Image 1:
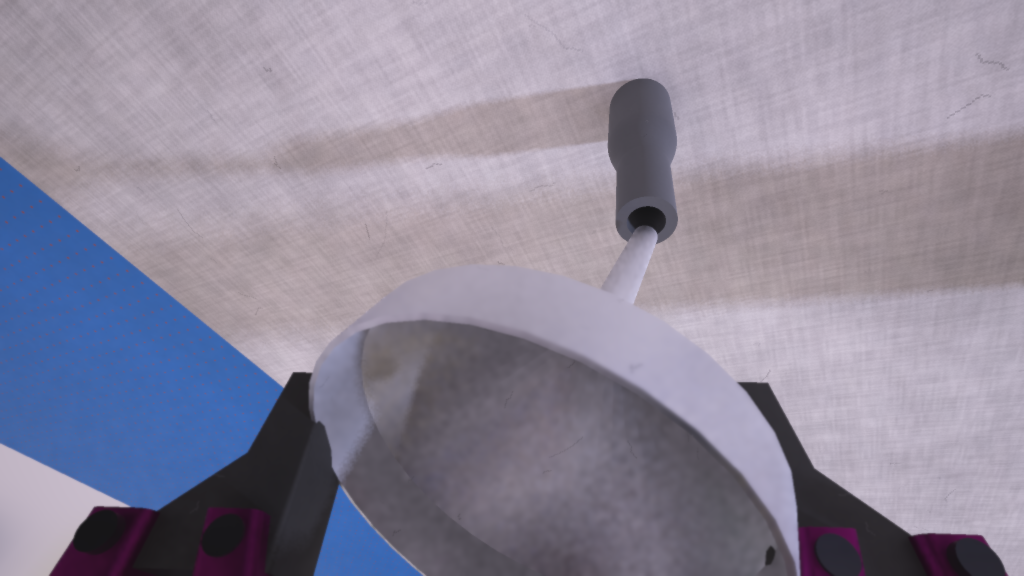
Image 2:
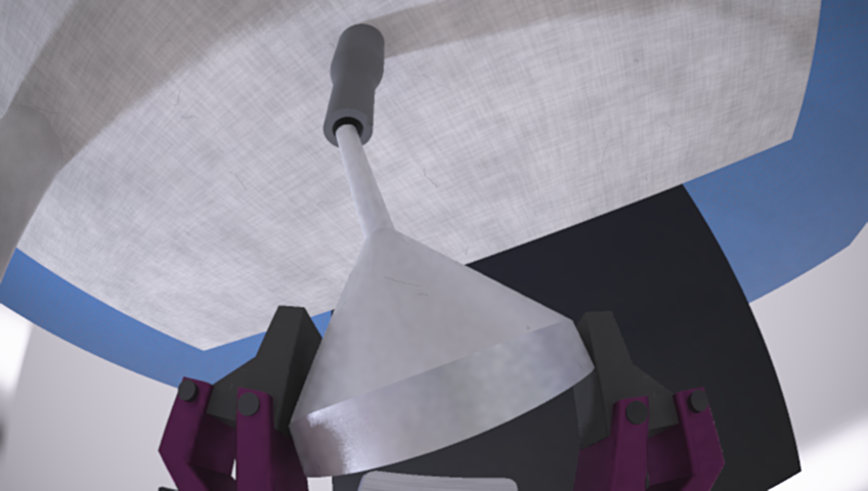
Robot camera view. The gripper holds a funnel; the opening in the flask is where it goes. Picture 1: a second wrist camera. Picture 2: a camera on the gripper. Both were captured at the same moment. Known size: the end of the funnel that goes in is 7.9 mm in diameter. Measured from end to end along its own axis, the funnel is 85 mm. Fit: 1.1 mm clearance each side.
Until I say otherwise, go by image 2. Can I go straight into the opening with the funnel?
No. Swing the funnel's back end 17° to the left and 5° nearer to the camera, pivoting on its tip. Move the funnel 1.7 mm further from the camera. Then slide it straight in.
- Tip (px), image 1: [645, 236]
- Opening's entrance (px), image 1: [646, 222]
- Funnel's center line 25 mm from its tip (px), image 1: [622, 283]
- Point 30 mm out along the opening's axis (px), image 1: [650, 301]
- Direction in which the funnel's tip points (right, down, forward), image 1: [0.42, -0.50, 0.76]
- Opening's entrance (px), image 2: [347, 129]
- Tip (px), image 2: [346, 132]
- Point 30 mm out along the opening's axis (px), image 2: [340, 197]
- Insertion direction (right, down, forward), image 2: [-0.10, -0.80, 0.59]
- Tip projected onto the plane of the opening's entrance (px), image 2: [347, 125]
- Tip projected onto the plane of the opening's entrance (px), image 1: [644, 227]
